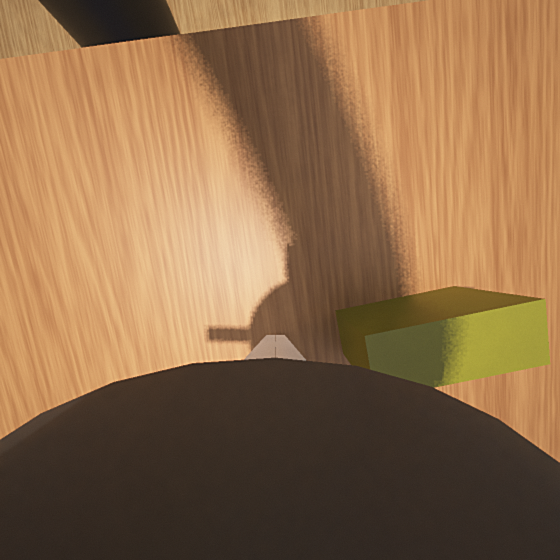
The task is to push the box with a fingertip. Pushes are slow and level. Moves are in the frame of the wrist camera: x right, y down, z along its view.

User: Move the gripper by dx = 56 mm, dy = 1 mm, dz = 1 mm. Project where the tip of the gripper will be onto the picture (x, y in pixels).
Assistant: (365, 340)

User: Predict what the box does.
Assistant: It slides along with almost no turn.

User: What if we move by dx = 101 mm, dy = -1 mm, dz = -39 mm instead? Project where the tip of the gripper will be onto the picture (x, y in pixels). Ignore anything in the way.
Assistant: (509, 364)

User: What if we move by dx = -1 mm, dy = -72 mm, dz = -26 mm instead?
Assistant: (271, 209)

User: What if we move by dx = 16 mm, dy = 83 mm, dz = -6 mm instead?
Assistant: (301, 483)

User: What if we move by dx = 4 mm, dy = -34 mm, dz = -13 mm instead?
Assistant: (282, 286)

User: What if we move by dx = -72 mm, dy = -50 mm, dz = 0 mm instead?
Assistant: (159, 259)

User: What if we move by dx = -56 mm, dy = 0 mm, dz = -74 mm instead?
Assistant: (46, 430)

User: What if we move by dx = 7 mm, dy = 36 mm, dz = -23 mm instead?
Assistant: (288, 426)
